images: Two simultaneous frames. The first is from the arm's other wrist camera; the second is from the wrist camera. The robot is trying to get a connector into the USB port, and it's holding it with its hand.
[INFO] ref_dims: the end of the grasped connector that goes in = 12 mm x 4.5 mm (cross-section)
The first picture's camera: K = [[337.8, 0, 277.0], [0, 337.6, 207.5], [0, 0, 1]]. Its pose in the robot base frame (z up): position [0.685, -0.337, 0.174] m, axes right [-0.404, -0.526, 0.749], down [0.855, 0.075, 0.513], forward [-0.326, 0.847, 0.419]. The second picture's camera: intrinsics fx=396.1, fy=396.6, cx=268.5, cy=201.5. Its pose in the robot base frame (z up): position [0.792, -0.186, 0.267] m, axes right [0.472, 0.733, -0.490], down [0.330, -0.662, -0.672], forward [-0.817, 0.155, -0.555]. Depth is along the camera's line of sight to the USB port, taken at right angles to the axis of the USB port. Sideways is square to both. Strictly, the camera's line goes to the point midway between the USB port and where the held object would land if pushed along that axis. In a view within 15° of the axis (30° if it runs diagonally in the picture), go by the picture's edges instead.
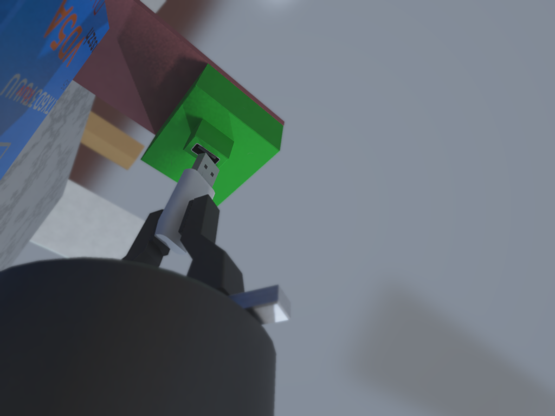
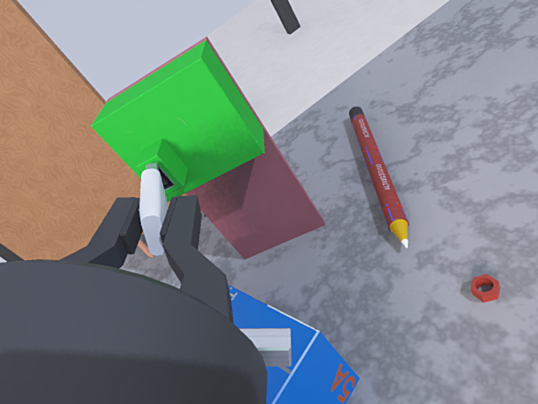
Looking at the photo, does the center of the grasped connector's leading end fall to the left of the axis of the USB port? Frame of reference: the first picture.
no

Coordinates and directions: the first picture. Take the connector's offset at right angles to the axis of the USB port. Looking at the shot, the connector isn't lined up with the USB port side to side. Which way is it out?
Right

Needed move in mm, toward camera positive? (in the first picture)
0.8 mm

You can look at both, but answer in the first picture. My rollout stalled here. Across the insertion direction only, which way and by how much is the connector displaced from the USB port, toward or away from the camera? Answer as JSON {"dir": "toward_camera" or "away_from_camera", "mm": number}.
{"dir": "away_from_camera", "mm": 0.8}

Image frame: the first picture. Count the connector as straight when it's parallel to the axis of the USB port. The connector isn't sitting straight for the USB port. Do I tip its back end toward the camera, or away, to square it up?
Toward

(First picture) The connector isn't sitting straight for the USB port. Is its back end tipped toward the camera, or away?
Away

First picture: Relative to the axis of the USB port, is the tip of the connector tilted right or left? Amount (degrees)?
3.2° right

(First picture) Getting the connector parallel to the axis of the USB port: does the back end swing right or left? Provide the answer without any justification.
right

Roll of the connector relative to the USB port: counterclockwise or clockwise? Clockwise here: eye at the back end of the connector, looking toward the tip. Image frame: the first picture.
clockwise

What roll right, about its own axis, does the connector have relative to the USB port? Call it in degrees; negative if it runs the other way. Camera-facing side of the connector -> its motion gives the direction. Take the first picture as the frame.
25.8
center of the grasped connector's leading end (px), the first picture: (209, 162)
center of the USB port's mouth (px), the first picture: (205, 154)
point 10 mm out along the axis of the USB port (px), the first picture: (200, 167)
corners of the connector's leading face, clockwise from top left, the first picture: (198, 153), (206, 152), (220, 170), (212, 171)
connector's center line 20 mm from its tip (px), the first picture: (193, 195)
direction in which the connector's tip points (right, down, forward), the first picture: [0.23, -0.81, 0.54]
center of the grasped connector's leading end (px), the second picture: (154, 176)
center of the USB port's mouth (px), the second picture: (160, 177)
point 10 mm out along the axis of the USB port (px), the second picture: (156, 190)
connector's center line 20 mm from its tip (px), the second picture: (154, 199)
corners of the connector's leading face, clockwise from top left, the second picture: (145, 164), (156, 162), (163, 187), (152, 189)
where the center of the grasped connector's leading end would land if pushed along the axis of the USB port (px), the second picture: (156, 172)
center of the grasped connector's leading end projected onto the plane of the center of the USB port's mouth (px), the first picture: (210, 158)

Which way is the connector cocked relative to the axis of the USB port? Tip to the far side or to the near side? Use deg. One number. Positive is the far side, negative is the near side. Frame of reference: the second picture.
11.5

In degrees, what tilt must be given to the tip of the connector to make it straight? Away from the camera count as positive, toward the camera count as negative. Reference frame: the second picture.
-11.5°
